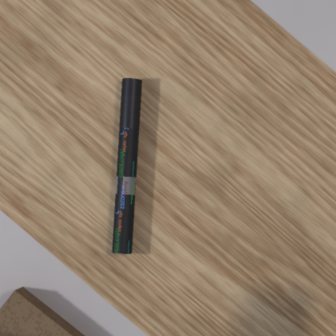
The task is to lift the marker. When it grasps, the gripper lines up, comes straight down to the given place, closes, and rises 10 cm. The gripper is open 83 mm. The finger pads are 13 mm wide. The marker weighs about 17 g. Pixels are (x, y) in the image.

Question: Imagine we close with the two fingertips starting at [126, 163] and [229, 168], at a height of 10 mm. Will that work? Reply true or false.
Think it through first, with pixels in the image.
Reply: Way in: a finger hits the marker at [125, 170].
Answer: false
